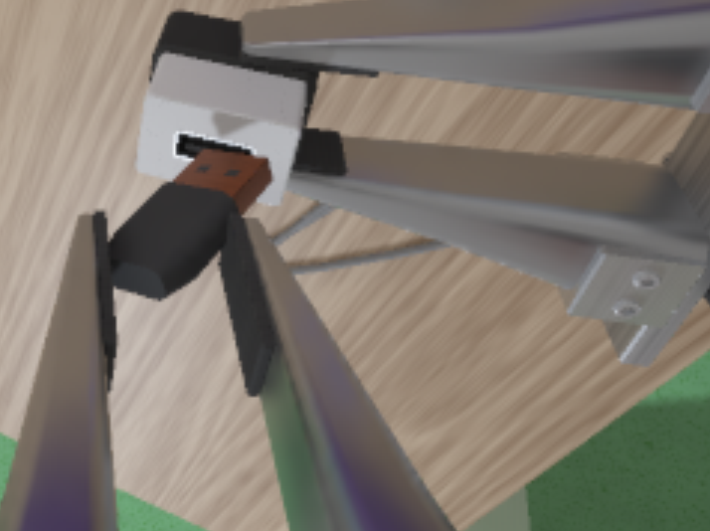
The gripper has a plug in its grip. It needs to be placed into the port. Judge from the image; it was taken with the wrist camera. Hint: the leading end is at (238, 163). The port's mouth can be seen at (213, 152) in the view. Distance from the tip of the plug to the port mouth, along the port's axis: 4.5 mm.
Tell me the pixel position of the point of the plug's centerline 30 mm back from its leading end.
(136, 274)

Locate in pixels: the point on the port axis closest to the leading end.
(208, 169)

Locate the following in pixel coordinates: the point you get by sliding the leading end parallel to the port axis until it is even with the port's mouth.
(242, 146)

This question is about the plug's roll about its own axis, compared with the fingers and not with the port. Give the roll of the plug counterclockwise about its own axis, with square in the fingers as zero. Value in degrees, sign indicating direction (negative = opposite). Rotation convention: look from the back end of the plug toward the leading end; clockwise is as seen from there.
+23

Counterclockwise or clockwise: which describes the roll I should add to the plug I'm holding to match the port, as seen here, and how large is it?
Clockwise, 23°.

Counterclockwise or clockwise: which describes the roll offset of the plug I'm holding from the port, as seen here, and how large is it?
Counterclockwise, 23°.

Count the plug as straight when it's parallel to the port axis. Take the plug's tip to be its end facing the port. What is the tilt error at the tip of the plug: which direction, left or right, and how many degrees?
Right, 20°

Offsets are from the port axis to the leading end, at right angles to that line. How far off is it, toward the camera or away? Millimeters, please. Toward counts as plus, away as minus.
+3 mm

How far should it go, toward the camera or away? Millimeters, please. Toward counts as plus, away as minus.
-3 mm
